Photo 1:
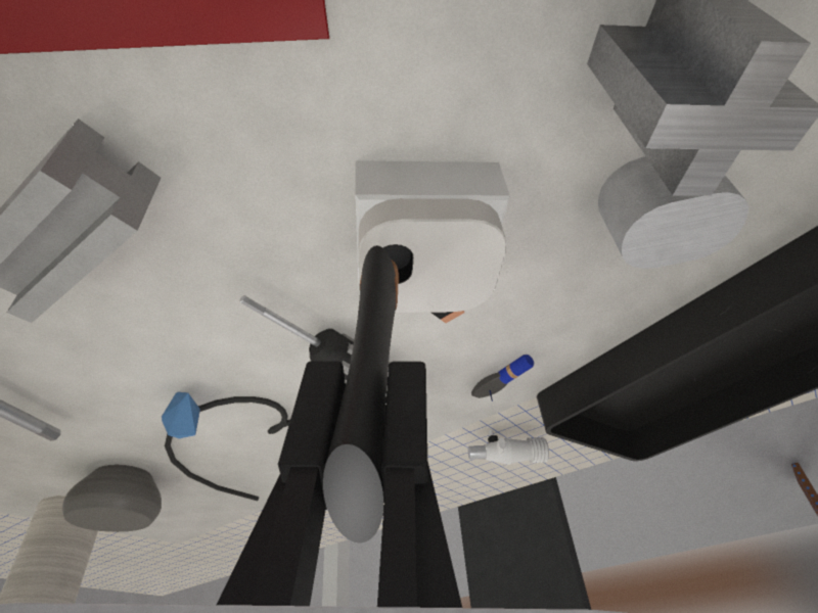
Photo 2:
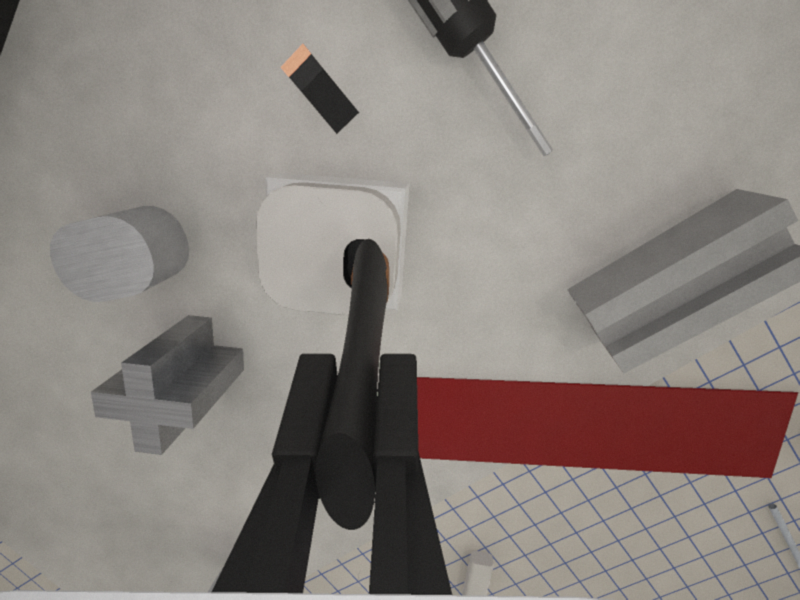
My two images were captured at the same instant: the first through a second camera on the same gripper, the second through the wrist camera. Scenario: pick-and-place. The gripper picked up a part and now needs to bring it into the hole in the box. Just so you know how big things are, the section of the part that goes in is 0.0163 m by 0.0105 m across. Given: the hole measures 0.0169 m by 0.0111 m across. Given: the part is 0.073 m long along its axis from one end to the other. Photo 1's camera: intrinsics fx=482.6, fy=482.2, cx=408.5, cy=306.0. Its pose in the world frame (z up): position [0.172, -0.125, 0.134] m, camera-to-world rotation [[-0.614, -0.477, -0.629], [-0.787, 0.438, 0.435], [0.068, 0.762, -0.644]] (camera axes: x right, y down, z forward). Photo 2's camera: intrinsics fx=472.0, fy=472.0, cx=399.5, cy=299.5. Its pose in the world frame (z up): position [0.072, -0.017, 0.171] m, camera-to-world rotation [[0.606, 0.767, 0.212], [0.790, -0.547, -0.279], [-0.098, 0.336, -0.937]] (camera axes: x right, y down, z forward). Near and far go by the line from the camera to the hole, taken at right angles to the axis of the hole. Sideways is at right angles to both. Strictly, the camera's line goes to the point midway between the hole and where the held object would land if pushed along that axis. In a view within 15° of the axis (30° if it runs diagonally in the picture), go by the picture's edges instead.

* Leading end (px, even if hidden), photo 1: [380, 278]
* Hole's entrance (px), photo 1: [394, 265]
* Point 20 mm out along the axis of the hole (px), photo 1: [397, 315]
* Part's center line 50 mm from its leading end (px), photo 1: [365, 400]
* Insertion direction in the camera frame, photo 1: [-0.07, -0.76, 0.64]
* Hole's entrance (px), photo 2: [361, 265]
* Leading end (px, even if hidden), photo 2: [372, 271]
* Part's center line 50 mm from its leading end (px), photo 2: [357, 390]
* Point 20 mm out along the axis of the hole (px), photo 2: [348, 285]
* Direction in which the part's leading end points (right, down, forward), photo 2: [0.02, -0.57, 0.82]
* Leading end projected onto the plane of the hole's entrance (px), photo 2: [374, 266]
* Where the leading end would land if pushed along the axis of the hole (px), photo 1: [380, 265]
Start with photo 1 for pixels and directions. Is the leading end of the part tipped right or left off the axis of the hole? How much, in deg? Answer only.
Right, 5 degrees
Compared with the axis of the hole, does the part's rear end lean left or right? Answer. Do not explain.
Left
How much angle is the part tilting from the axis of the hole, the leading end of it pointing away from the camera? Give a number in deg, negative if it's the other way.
+15
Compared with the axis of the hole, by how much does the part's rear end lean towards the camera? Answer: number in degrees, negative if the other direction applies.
+15
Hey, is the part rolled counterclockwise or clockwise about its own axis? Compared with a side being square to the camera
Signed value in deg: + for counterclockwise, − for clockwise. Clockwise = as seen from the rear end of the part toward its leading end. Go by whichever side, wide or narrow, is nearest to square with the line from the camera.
+8
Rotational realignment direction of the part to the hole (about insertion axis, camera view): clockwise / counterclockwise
clockwise
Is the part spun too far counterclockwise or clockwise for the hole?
Counterclockwise
